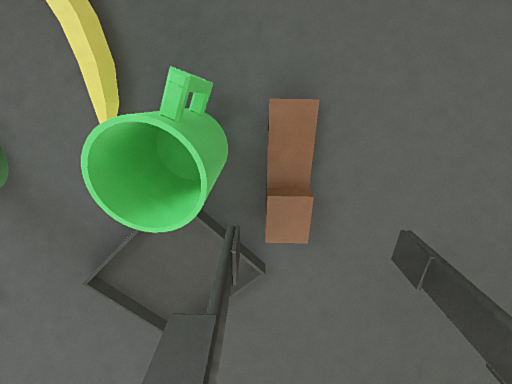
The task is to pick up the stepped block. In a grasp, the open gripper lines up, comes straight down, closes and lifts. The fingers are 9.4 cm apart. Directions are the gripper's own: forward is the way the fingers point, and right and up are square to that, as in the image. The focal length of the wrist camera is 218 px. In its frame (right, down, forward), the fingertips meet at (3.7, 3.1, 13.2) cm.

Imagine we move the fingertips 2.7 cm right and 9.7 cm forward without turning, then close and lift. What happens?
A finger hits the stepped block on the way in.

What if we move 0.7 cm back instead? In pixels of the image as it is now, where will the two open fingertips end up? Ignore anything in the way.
(239, 247) and (402, 252)

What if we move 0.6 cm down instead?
(240, 248) and (392, 252)
